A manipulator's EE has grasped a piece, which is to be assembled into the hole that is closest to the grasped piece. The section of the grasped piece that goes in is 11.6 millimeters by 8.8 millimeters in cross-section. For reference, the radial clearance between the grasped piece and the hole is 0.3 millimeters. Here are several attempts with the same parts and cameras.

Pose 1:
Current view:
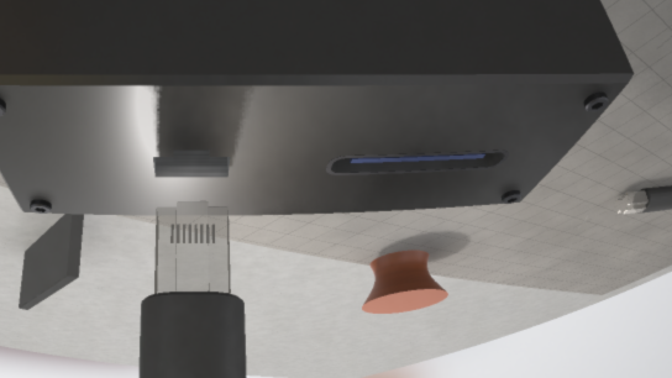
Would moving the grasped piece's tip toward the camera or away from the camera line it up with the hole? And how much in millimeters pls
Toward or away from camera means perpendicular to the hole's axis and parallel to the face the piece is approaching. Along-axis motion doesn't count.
5 mm toward

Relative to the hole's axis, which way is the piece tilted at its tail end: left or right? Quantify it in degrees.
0 degrees
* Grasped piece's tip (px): x=192, y=213
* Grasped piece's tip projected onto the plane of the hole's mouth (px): x=192, y=181

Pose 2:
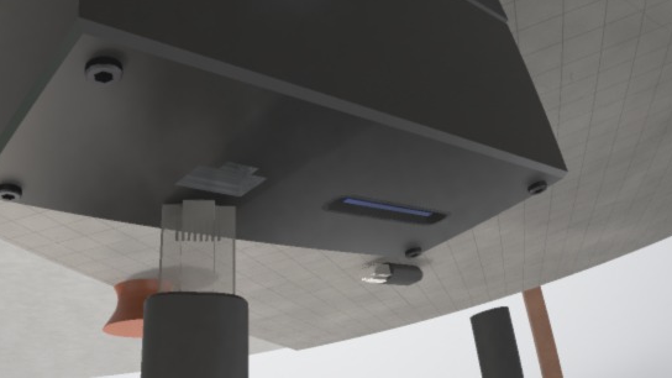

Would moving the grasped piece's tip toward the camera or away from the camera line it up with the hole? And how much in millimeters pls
9 mm toward

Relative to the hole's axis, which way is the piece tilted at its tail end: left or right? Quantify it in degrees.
6 degrees left
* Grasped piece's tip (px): x=198, y=211
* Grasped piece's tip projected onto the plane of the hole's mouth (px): x=198, y=207

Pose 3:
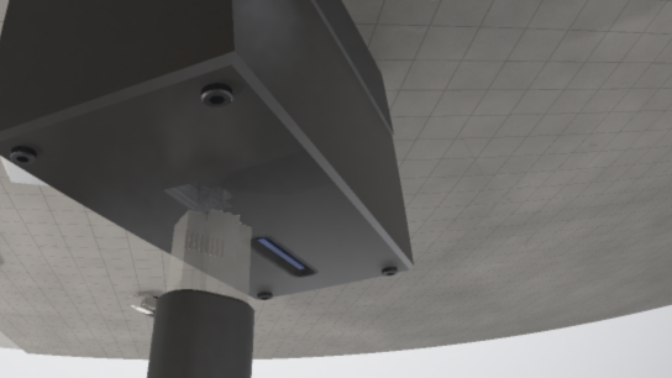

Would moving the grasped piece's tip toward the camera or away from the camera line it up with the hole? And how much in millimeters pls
1 mm away

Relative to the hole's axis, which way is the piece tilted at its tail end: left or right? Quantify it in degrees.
5 degrees left
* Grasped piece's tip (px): x=212, y=225
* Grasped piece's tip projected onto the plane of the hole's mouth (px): x=212, y=195

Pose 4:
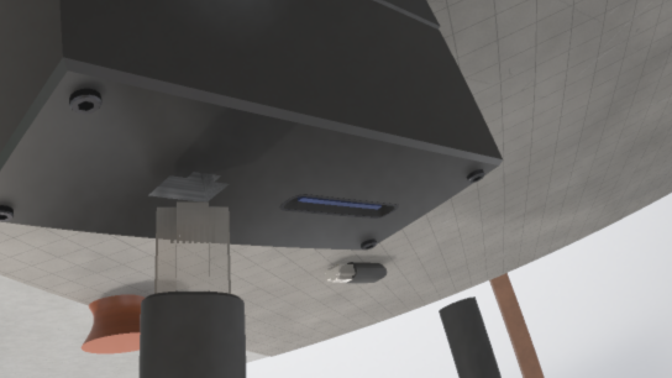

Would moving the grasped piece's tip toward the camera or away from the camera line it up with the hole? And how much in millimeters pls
2 mm away

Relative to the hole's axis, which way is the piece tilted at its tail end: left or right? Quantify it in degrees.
10 degrees left
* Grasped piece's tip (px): x=192, y=213
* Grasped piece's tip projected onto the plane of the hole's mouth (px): x=187, y=185

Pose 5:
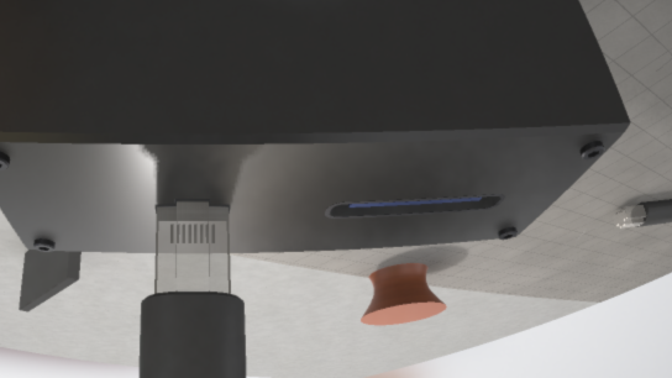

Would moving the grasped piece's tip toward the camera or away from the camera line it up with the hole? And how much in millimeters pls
0 mm

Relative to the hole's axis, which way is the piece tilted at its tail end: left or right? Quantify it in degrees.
0 degrees
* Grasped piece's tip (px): x=192, y=213
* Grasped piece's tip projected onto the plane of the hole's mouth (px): x=192, y=213

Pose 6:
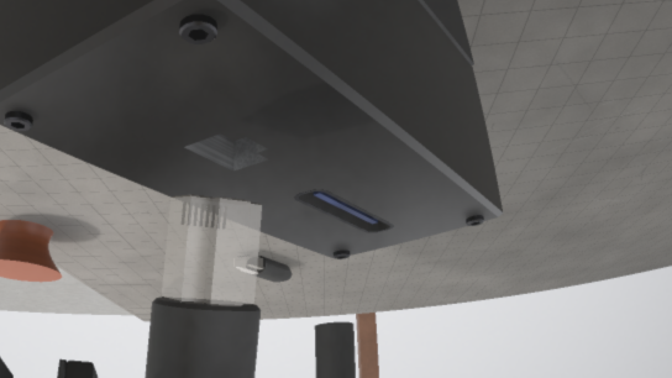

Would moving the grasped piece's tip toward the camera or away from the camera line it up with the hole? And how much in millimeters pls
3 mm away

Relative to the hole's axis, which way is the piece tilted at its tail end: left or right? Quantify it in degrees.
5 degrees left
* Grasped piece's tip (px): x=216, y=199
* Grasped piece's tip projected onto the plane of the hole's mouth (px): x=216, y=144

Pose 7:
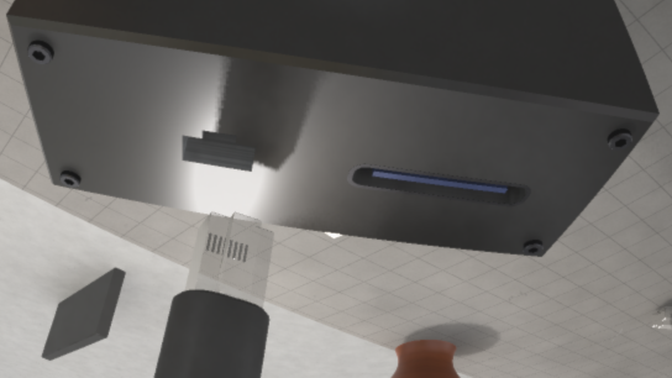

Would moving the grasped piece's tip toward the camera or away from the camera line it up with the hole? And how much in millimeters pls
9 mm toward

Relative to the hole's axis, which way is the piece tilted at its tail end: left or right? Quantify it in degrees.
0 degrees
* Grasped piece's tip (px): x=236, y=229
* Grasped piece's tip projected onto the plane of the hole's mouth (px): x=243, y=189
